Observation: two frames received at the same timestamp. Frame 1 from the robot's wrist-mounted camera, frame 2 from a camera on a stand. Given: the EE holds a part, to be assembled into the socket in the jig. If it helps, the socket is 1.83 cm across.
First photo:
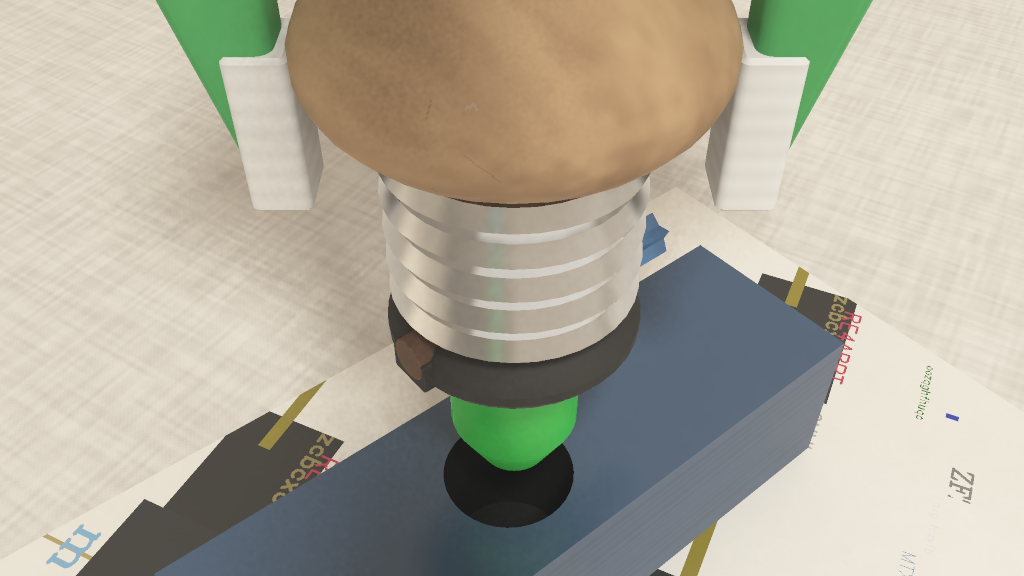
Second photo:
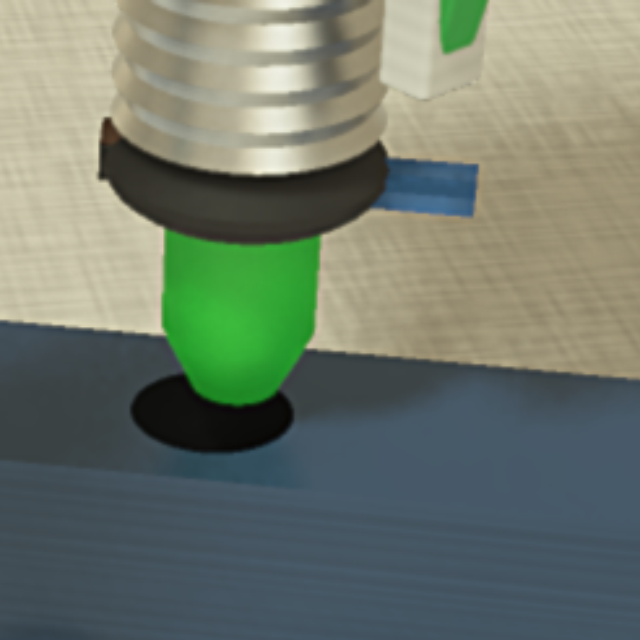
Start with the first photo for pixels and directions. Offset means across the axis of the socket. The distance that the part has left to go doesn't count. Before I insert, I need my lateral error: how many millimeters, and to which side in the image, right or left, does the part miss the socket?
0.8 mm, right
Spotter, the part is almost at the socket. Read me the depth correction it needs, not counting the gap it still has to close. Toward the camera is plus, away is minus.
+2.6 mm
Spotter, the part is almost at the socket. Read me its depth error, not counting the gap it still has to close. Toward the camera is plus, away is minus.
-2.6 mm
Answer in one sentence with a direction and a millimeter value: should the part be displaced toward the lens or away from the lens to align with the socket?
It should be displaced 2.6 mm toward the lens.
